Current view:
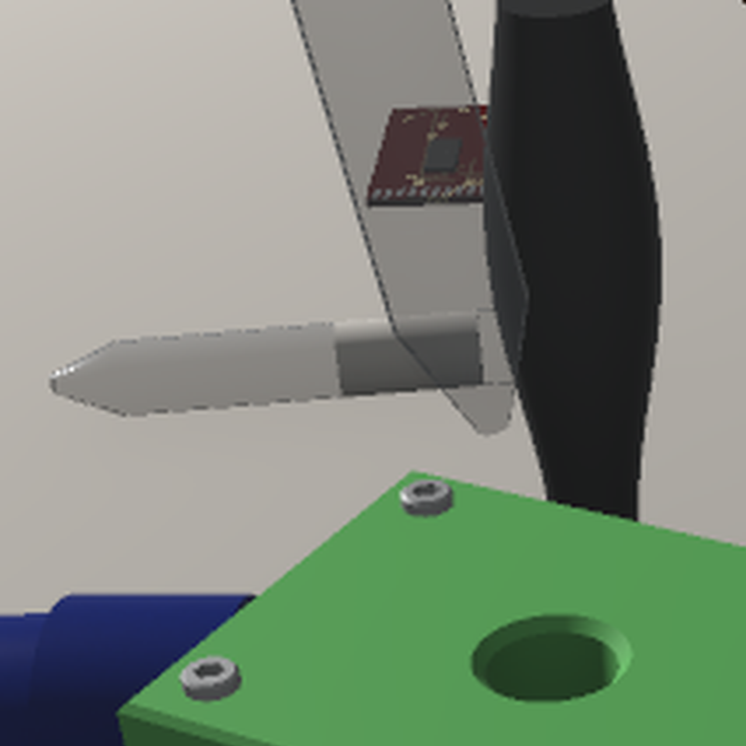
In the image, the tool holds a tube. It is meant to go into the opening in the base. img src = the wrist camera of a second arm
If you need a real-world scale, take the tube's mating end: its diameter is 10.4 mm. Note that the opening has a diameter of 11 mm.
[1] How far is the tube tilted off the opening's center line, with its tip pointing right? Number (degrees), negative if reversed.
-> 9

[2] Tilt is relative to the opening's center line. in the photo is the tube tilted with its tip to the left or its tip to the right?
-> right

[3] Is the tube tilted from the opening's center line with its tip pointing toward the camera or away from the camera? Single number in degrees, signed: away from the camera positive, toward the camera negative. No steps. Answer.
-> -3

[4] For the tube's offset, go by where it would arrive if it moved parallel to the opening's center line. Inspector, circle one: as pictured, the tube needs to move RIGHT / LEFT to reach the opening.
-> Right

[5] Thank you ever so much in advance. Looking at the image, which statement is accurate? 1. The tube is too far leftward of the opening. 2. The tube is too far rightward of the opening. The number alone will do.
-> 1

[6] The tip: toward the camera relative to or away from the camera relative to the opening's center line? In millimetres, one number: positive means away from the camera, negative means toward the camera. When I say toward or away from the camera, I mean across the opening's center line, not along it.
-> 2.2

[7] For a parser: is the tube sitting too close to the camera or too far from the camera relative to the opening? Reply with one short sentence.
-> It is too far from the camera.
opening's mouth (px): (551, 657)
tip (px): (493, 427)
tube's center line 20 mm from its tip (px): (419, 171)
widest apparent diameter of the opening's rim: 135 px
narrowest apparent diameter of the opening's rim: 73 px
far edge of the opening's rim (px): (547, 621)
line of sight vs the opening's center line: 57°
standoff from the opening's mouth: 19.6 mm
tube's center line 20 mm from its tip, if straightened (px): (465, 169)
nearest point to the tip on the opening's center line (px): (530, 437)
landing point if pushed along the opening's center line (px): (516, 645)
